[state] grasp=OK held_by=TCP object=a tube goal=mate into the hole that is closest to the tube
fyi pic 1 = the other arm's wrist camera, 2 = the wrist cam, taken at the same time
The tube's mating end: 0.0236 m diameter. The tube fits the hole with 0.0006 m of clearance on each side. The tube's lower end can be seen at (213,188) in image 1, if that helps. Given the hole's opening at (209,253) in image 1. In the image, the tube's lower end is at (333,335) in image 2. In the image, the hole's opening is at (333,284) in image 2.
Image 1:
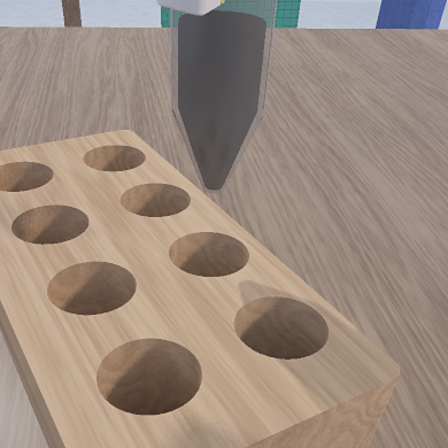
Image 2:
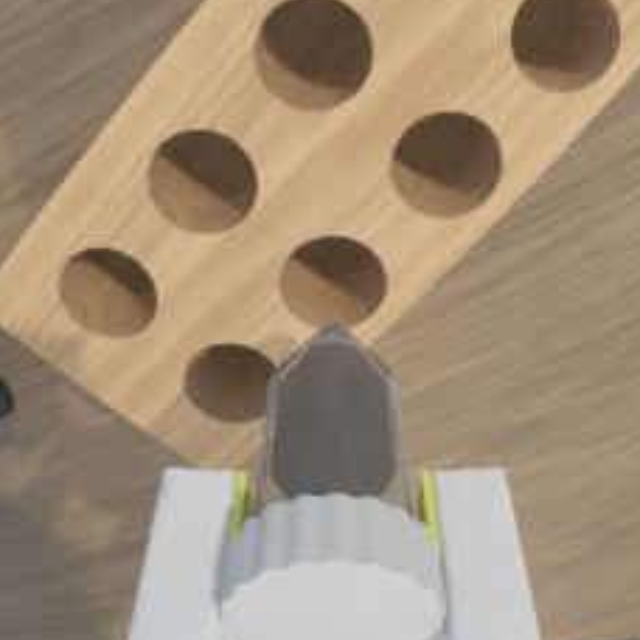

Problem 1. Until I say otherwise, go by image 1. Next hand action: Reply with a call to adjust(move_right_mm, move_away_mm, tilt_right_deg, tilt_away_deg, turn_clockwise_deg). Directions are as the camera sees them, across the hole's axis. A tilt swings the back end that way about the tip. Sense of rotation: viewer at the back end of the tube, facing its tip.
adjust(-0.2, 0.1, 0, 0, 0)
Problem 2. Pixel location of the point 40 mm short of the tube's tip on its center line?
(222,26)
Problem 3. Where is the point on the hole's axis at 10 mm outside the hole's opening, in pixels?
(210,224)
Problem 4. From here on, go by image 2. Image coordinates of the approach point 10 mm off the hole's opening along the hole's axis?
(333,306)
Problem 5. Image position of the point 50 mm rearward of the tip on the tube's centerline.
(332,506)
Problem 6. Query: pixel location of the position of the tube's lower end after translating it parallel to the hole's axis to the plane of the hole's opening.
(333,285)
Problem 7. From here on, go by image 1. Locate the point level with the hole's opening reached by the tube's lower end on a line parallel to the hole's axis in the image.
(209,253)
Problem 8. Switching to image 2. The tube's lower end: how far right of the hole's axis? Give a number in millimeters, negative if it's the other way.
0.0
